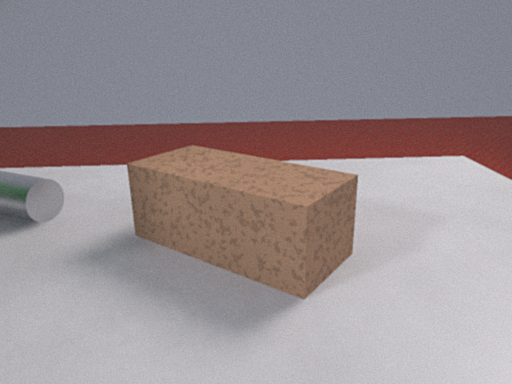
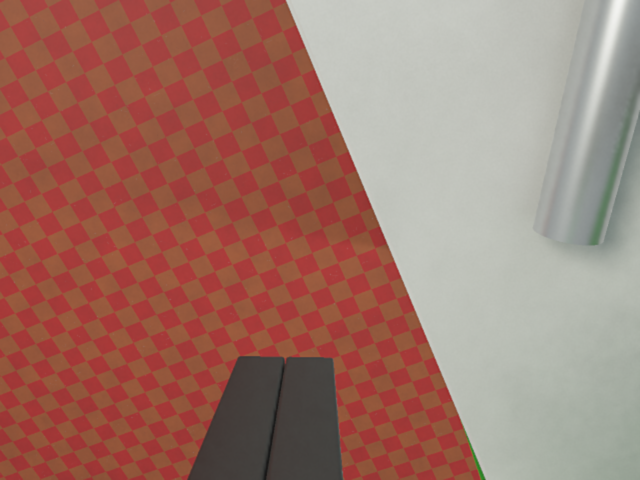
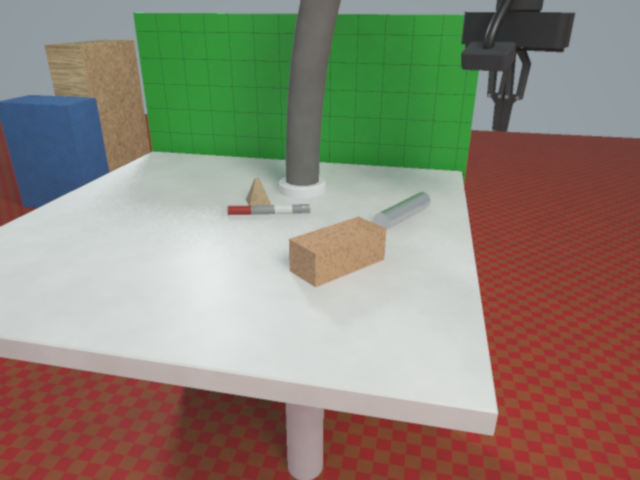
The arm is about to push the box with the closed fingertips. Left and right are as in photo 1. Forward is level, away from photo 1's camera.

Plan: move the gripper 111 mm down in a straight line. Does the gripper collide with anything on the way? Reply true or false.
false
